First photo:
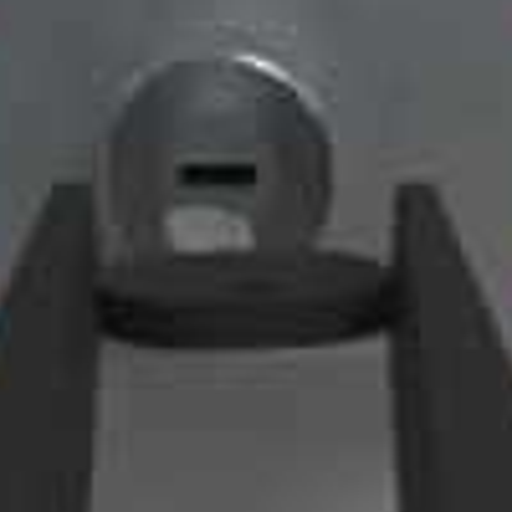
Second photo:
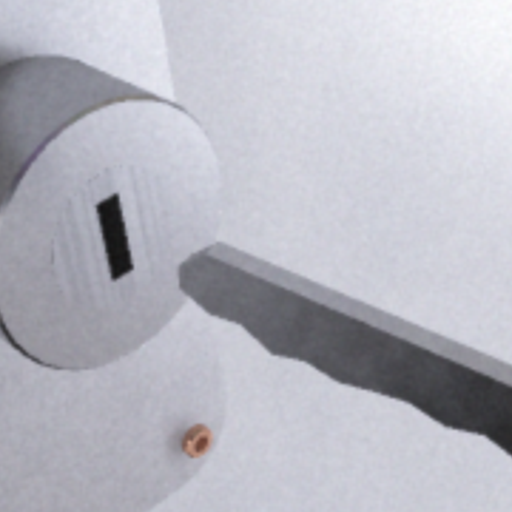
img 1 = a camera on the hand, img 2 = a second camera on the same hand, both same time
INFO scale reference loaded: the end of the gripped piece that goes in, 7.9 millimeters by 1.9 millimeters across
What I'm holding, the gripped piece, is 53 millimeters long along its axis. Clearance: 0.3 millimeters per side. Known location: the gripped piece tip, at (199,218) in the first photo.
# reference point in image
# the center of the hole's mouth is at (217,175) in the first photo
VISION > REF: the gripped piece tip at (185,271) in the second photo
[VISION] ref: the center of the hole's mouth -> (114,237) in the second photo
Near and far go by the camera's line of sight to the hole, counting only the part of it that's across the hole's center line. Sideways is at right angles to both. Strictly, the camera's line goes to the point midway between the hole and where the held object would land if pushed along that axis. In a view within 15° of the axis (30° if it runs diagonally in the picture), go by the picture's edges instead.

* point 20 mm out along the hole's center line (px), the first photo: (212,245)
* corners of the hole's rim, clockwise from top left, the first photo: (180,163), (255,163), (255,187), (180,187)
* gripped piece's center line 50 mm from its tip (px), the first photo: (256,315)
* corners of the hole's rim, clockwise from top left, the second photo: (95,204), (117,191), (133,269), (111,282)
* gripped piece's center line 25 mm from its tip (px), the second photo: (457,392)
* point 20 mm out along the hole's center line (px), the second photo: (267,326)
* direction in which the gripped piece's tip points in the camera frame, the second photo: [-0.79, -0.32, 0.53]
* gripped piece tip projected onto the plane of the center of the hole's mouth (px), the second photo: (106,225)
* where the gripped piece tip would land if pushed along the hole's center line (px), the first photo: (203,181)

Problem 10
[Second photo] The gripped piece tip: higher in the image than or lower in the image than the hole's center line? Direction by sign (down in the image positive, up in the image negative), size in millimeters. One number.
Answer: -0.5

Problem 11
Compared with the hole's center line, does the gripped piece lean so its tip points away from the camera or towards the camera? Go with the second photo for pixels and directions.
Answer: towards

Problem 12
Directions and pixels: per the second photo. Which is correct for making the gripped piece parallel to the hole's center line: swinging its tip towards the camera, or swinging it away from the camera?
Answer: away

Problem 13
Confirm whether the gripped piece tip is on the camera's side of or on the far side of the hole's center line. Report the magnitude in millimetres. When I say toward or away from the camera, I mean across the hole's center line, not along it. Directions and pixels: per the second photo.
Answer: camera's side, 1.7 mm

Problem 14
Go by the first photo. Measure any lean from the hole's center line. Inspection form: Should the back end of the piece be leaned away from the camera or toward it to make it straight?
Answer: The back end should be leaned 13.0° away from the camera.

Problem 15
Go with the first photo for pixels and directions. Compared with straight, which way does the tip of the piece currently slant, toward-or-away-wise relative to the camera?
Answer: Away from the camera
